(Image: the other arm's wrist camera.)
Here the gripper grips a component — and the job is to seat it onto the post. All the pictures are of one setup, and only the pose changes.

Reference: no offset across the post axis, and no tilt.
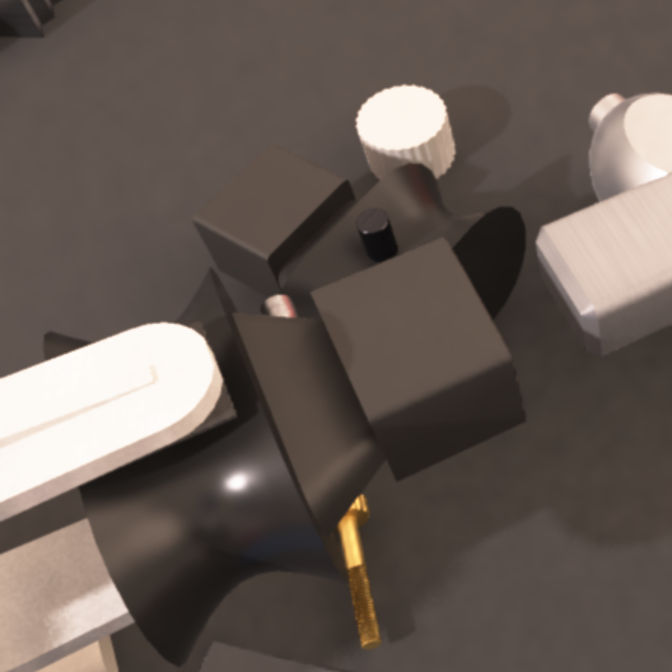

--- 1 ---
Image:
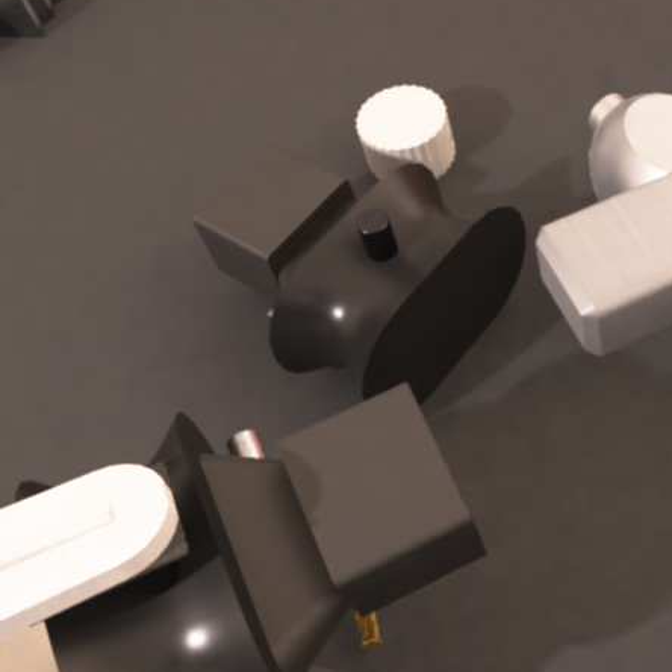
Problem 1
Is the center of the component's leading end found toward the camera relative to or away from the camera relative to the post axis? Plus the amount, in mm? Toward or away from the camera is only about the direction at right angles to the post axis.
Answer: 10.8 mm away

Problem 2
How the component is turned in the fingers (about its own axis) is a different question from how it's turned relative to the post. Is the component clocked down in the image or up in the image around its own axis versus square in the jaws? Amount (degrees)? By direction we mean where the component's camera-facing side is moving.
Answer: 14.8 degrees down

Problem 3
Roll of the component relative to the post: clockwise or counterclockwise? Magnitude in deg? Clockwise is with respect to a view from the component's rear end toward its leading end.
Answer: 7.1 degrees clockwise

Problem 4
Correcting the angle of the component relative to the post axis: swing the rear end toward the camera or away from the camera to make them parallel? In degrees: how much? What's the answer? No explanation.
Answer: 1.3 degrees toward

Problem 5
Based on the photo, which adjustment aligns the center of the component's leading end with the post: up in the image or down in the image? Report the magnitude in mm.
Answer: 18.8 mm up
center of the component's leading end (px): (447, 469)

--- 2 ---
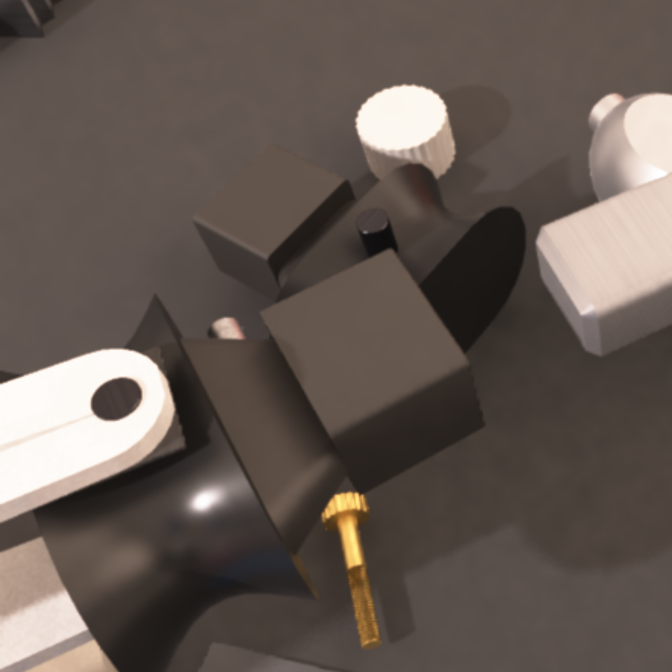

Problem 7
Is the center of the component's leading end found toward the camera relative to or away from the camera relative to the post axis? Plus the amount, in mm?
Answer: 2.5 mm away

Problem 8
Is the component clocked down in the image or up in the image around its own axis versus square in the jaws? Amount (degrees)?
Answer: 0.1 degrees down

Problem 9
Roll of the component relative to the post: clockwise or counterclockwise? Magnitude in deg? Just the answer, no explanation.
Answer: 0.0 degrees

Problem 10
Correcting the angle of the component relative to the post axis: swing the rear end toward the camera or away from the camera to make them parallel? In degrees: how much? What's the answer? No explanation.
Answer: 3.7 degrees away

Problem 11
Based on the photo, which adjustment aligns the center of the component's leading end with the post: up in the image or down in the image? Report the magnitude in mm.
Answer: 1.9 mm down
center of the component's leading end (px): (439, 337)

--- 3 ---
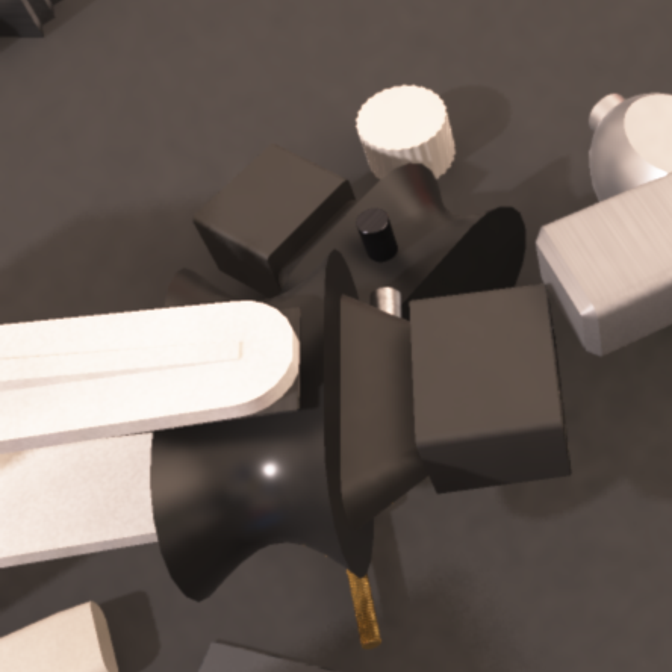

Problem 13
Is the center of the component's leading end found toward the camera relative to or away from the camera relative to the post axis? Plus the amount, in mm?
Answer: 5.0 mm away

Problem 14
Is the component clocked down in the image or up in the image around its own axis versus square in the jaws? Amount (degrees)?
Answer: 0.0 degrees

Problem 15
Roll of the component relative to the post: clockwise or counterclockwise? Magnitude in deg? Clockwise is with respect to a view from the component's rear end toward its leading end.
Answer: 3.6 degrees clockwise

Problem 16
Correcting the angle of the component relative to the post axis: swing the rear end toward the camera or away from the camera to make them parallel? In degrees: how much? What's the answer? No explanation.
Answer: 11.0 degrees toward

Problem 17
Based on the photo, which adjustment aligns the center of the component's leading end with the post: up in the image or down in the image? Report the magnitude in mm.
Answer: 12.9 mm up
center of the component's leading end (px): (559, 379)

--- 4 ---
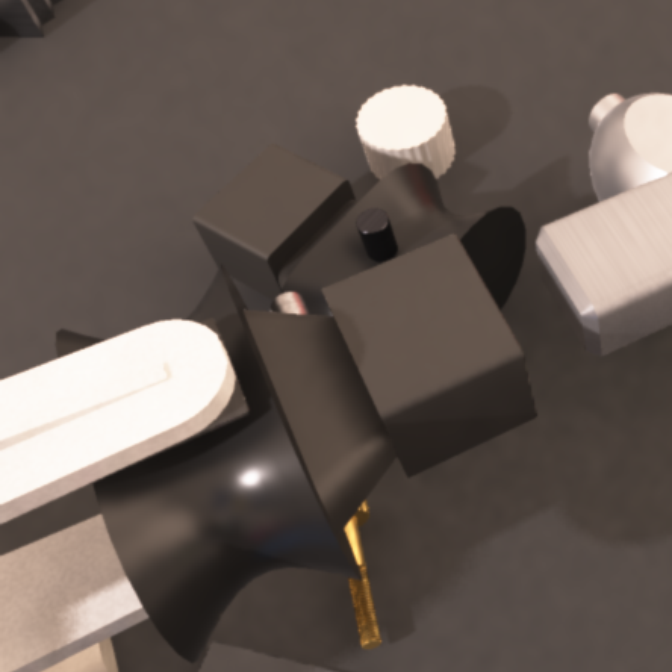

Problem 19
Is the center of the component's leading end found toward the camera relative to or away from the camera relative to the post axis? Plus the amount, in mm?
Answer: 0.1 mm toward

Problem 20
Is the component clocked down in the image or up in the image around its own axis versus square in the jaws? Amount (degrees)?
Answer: 0.0 degrees

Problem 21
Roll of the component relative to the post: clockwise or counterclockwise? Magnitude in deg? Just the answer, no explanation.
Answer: 0.0 degrees

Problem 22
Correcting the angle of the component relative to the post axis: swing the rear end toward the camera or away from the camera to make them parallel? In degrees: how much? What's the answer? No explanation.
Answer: 0.0 degrees

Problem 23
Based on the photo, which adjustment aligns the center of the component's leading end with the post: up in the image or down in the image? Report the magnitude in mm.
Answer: 0.1 mm up
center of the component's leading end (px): (496, 325)

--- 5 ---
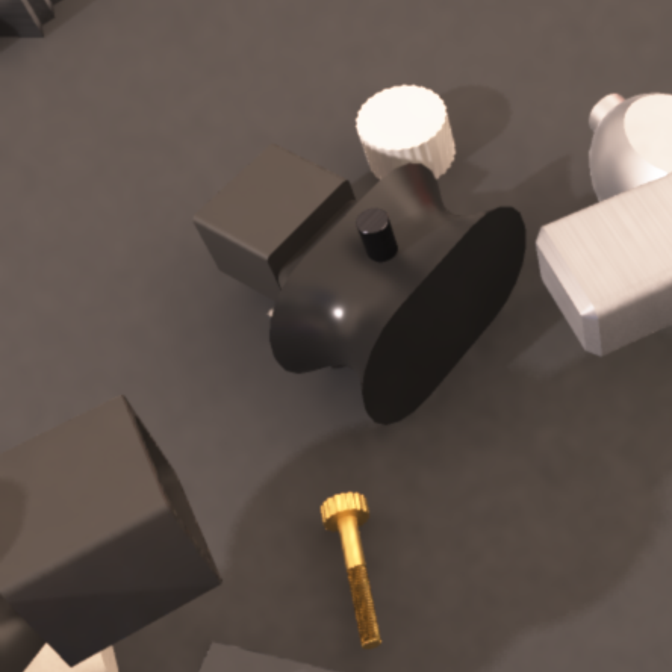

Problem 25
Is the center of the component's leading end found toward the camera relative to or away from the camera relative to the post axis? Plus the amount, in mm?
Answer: 0.4 mm toward

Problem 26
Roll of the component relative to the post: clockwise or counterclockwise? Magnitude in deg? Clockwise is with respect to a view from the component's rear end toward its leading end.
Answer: 12.3 degrees counterclockwise

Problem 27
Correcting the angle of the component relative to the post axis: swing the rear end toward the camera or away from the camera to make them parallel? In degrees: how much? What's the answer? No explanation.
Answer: 3.9 degrees away

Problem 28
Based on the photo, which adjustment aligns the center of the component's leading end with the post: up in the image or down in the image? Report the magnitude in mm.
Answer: 2.7 mm up
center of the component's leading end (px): (172, 487)

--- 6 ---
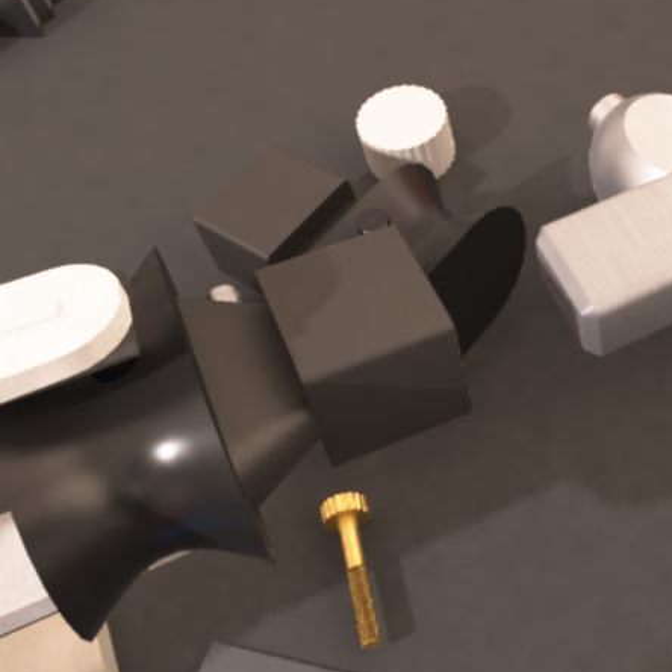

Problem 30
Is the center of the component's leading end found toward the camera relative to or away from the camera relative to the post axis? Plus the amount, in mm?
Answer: 1.5 mm toward

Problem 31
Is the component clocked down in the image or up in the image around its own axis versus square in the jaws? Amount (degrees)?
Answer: 0.0 degrees

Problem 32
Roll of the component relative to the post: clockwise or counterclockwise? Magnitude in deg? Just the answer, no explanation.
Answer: 9.2 degrees counterclockwise

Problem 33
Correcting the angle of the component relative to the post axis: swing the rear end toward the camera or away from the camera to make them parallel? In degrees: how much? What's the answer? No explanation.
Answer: 3.6 degrees away

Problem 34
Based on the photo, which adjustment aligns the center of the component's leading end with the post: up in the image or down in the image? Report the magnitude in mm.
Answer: 5.3 mm down
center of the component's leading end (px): (433, 316)

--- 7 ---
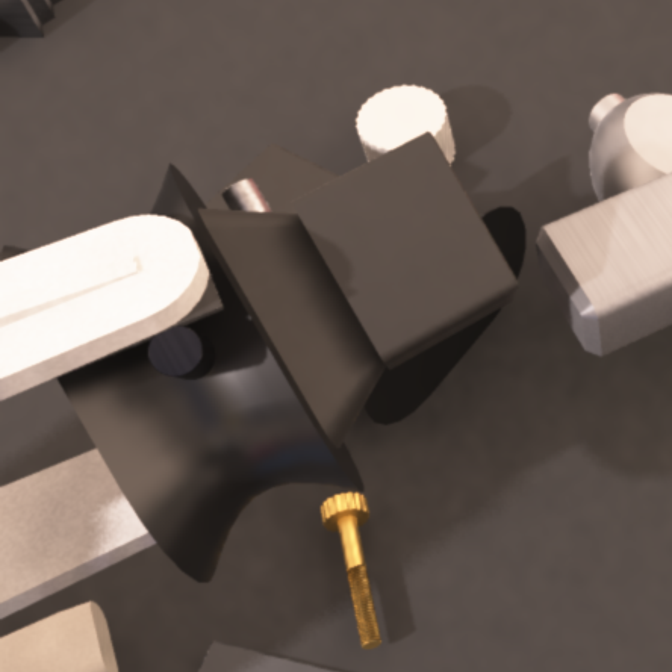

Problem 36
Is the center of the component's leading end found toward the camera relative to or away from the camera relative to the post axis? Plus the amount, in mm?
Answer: 5.5 mm toward

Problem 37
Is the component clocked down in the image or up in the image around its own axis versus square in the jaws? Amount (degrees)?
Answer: 30.7 degrees down

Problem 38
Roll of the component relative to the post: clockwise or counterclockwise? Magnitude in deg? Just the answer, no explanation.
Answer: 30.8 degrees clockwise

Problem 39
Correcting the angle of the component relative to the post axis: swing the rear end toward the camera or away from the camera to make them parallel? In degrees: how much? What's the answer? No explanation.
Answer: 2.4 degrees toward

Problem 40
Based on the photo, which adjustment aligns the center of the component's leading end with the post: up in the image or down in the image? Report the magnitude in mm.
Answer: 17.2 mm down
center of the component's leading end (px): (473, 219)
